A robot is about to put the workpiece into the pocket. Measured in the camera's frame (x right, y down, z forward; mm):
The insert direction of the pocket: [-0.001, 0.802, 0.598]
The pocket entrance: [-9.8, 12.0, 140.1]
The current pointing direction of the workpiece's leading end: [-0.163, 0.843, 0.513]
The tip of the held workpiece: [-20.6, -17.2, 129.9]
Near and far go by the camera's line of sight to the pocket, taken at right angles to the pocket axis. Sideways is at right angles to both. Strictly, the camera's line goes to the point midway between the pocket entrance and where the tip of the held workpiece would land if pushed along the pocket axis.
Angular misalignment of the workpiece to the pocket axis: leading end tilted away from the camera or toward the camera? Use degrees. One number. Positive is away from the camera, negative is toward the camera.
-4.1
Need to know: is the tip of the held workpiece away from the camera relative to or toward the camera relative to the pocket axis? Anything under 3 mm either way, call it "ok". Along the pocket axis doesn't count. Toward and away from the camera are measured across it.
away
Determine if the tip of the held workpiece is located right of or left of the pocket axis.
left
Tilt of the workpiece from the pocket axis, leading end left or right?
left
